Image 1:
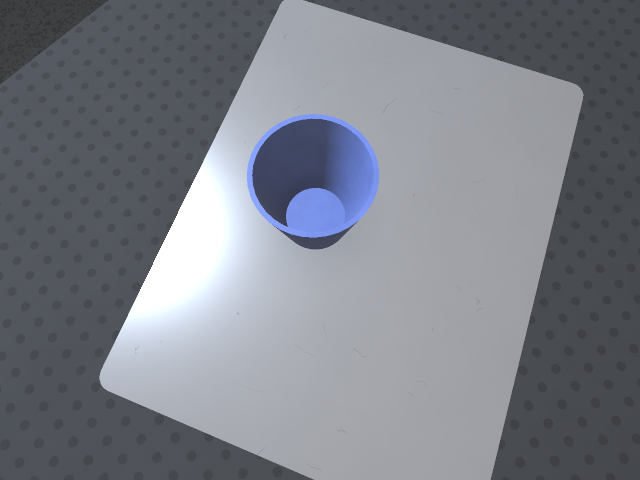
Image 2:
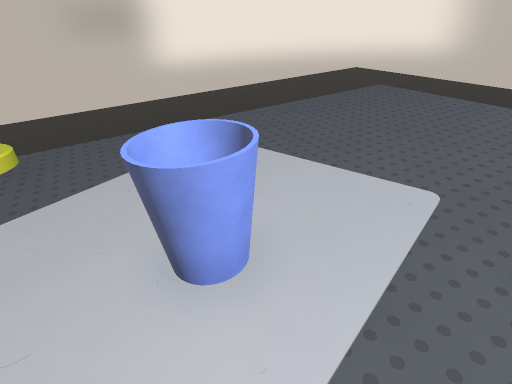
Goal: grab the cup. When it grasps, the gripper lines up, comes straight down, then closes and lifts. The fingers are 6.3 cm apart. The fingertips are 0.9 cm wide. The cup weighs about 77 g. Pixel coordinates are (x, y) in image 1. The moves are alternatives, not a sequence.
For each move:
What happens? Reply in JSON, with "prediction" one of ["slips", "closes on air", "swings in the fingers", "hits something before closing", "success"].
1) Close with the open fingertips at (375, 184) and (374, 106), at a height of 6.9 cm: {"prediction": "hits something before closing"}
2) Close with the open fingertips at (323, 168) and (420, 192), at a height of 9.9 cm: {"prediction": "closes on air"}
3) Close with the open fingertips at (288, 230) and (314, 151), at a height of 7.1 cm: {"prediction": "hits something before closing"}
